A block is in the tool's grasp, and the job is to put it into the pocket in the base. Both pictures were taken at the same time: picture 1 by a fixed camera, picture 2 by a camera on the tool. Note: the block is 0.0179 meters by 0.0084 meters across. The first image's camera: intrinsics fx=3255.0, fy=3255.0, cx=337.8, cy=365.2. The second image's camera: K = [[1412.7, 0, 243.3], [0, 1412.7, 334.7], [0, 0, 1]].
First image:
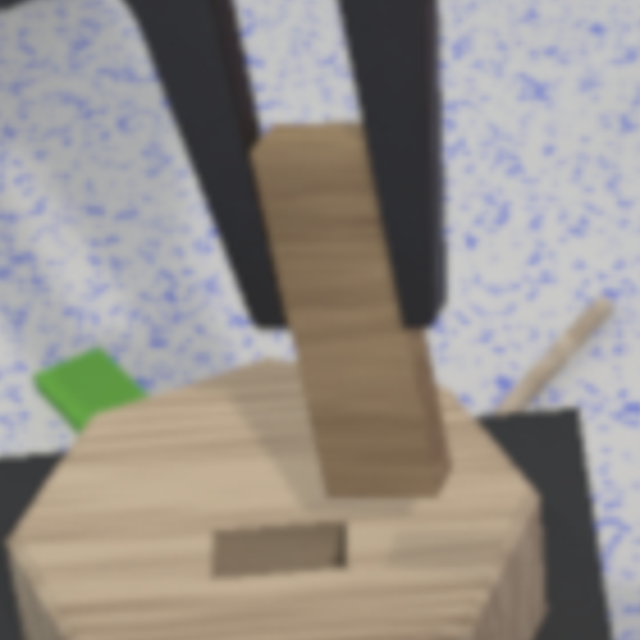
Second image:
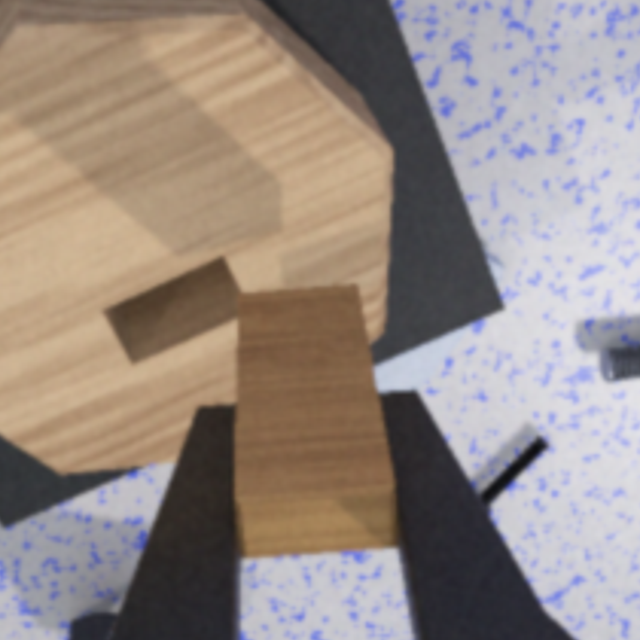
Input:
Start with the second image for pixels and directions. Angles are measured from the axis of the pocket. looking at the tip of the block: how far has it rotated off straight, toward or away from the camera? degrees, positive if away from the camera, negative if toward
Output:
+8°
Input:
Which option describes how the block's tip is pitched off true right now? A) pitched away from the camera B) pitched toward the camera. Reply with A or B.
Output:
A
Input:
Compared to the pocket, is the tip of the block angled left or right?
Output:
Right.
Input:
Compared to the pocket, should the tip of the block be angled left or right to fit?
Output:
Left.
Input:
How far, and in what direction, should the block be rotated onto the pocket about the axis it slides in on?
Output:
18 degrees counterclockwise
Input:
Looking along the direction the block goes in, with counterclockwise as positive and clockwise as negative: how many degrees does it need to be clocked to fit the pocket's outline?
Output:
18°
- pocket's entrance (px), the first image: (279, 549)
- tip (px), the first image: (390, 486)
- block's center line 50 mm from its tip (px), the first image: (330, 193)
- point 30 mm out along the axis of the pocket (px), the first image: (260, 397)
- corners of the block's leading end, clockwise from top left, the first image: (346, 474), (448, 474), (435, 498), (332, 498)
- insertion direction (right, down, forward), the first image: [0.08, 0.79, 0.61]
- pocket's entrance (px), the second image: (177, 311)
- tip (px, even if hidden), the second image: (299, 312)
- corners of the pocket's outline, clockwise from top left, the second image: (101, 310), (223, 255), (252, 312), (132, 365)
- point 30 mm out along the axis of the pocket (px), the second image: (200, 417)
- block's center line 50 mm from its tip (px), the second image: (313, 481)
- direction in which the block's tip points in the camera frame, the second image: [0.00, -0.42, 0.91]
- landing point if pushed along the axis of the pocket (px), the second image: (285, 273)
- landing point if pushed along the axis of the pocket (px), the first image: (396, 547)
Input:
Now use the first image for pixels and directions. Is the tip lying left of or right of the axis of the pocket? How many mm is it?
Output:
right, 18 mm
